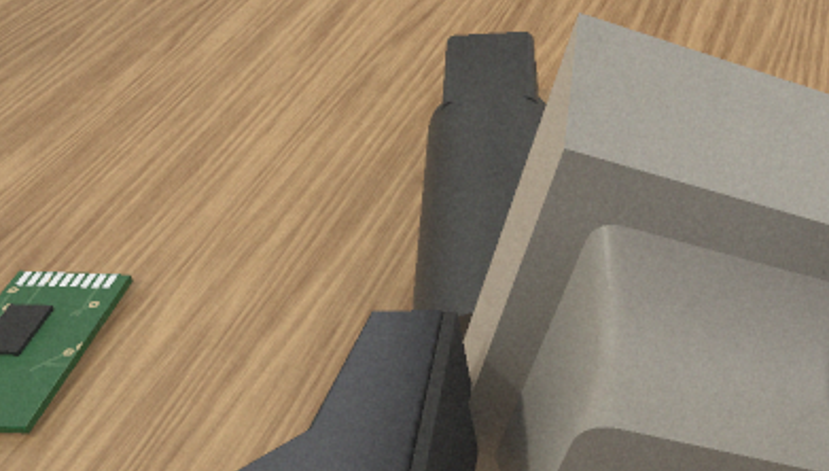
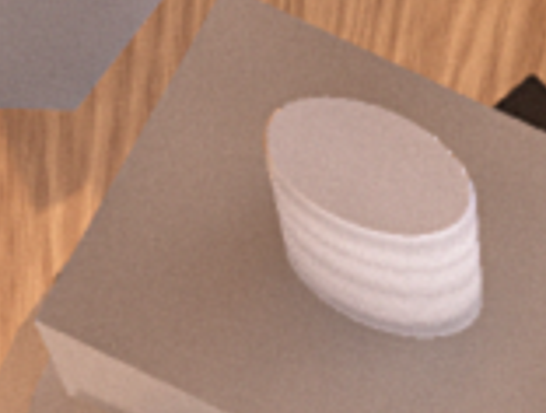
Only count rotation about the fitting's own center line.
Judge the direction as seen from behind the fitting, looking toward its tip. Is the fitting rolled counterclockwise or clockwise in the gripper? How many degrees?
clockwise, 20°

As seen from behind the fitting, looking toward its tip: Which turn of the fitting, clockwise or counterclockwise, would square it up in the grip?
counterclockwise

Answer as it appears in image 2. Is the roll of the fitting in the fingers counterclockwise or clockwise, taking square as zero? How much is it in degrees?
counterclockwise, 20°
